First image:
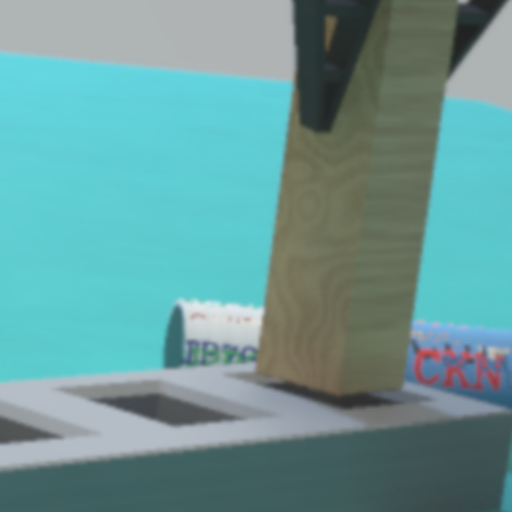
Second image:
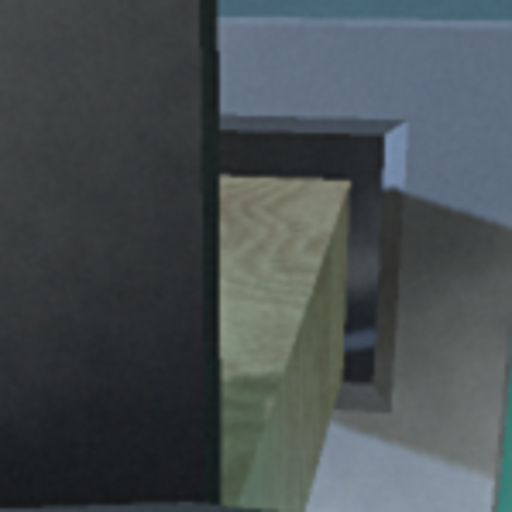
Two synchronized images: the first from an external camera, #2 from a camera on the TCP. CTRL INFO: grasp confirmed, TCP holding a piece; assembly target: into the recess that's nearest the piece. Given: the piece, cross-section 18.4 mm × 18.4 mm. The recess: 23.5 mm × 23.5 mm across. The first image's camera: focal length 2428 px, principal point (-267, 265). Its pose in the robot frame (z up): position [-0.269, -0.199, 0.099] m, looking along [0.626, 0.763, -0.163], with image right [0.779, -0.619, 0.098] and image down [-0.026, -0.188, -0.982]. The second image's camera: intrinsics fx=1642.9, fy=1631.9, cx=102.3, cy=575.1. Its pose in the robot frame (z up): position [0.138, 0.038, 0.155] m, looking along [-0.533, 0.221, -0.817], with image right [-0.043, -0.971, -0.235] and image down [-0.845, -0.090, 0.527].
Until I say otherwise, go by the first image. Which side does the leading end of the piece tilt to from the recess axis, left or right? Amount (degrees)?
0°
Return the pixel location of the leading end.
(328, 381)
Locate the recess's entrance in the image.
(329, 387)
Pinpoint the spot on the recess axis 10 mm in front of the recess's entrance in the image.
(337, 332)
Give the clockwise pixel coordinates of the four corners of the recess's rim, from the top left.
(235, 375), (317, 369), (424, 398), (341, 406)
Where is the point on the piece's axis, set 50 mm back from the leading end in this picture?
(366, 101)
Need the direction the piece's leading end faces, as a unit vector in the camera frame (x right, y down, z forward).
[-0.09, 0.98, 0.16]
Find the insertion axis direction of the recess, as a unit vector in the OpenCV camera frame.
[-0.10, 0.98, 0.16]
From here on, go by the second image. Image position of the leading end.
(242, 276)
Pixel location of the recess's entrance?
(244, 266)
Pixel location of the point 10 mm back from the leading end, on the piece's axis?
(222, 321)
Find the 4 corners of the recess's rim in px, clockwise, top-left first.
(111, 133), (383, 141), (371, 393), (121, 377)
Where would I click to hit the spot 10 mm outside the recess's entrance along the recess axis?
(224, 310)
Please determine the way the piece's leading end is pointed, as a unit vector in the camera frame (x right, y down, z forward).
[0.24, -0.53, 0.81]
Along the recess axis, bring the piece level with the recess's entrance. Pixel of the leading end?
(244, 271)
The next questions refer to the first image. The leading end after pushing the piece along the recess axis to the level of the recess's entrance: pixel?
(327, 387)
